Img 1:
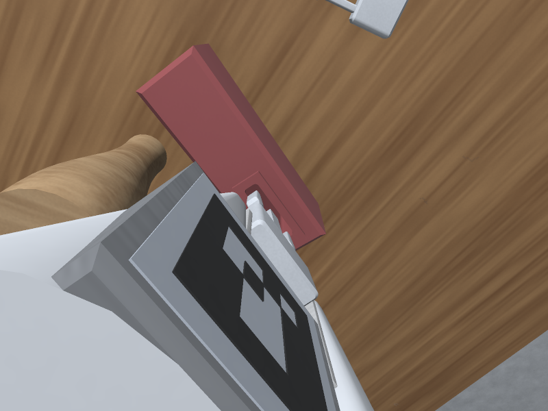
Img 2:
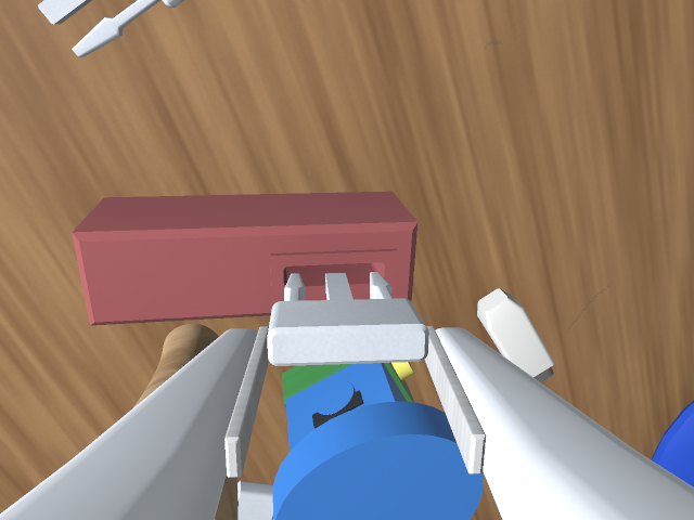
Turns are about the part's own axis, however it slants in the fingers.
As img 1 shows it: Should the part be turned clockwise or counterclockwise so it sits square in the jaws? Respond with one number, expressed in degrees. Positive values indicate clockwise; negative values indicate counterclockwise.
0

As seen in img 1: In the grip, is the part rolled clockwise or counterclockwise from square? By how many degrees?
0 degrees

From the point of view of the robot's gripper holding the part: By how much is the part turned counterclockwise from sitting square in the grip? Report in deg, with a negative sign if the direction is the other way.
0

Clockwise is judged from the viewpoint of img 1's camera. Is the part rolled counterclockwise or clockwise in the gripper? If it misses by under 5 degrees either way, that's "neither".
neither

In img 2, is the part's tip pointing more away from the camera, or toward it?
away
